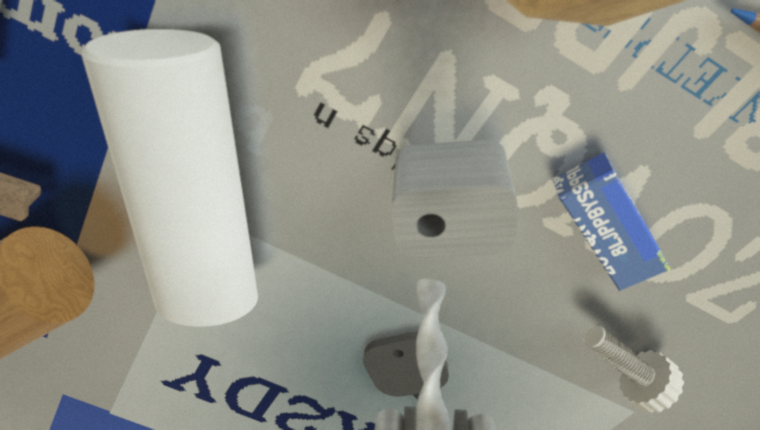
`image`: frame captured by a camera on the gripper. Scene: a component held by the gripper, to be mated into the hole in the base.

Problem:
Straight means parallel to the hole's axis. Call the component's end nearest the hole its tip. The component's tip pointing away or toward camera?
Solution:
toward
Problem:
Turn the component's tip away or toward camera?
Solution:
away
